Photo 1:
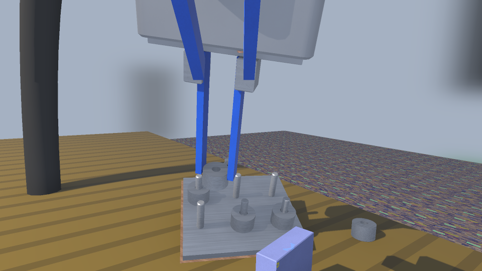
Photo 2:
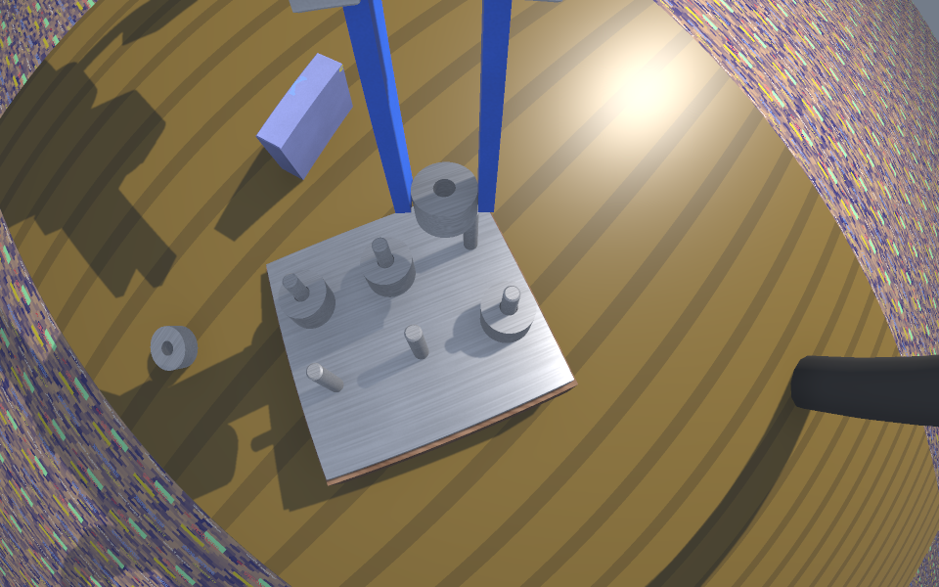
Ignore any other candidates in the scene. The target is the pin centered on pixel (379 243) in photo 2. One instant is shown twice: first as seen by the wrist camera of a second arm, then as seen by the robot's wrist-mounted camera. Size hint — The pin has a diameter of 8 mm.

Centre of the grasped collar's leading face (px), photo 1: (215,182)
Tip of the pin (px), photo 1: (245,200)
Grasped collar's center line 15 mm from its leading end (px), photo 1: (216,171)
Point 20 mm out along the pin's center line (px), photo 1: (246,185)
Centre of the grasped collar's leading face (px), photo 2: (446,211)
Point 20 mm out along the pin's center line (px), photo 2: (370,222)
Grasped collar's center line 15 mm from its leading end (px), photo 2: (444,191)
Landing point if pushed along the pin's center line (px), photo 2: (448,232)
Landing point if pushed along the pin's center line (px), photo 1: (214,196)
